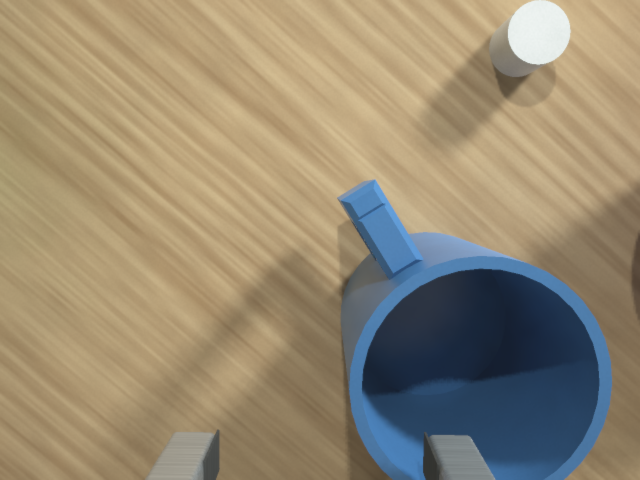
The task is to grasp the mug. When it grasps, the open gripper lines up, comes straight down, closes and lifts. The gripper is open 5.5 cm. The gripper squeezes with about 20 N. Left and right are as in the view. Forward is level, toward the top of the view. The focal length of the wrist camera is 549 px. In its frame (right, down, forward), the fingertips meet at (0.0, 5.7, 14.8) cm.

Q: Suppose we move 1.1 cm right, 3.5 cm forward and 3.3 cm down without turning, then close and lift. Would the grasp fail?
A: No
